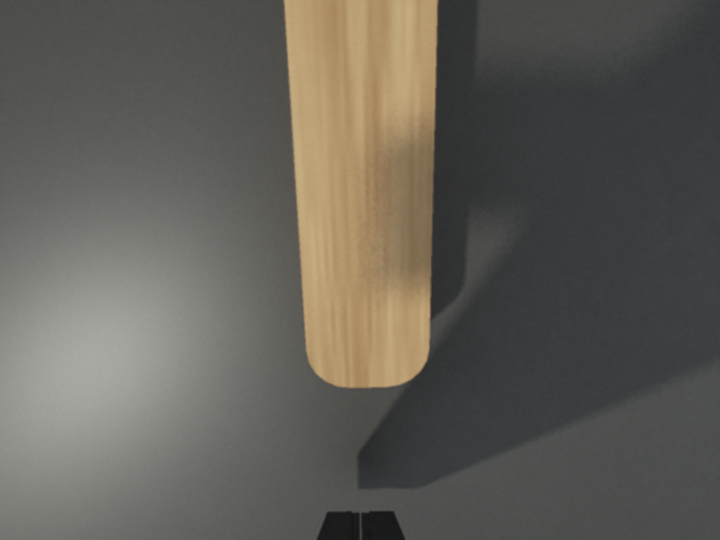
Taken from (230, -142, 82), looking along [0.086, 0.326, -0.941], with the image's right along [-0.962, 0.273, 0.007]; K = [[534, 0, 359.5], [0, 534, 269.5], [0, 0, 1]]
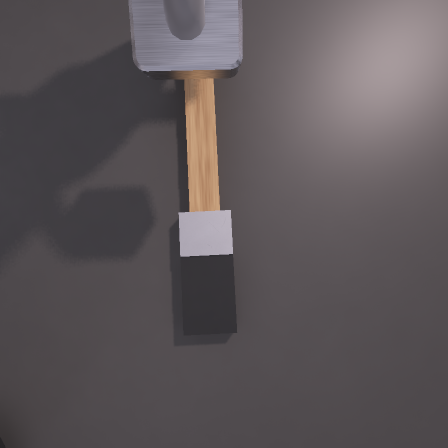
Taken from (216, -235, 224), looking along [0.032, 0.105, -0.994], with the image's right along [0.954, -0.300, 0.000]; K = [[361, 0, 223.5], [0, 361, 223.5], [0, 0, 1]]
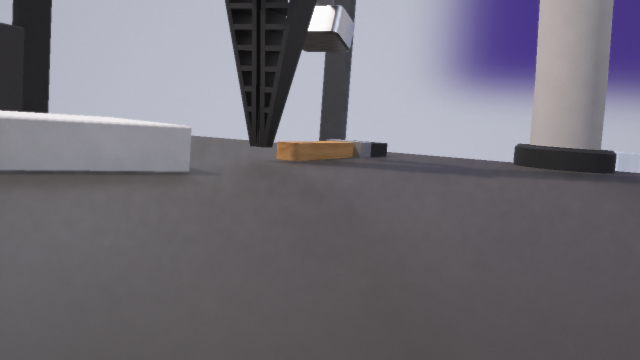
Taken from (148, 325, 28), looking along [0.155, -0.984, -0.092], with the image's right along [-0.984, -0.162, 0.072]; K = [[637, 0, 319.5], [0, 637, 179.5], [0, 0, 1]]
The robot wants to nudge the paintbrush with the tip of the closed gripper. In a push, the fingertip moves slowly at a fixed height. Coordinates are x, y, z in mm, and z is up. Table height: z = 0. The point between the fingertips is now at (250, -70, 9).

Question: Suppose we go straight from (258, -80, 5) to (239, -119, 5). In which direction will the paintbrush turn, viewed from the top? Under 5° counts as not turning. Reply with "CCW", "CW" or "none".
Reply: none
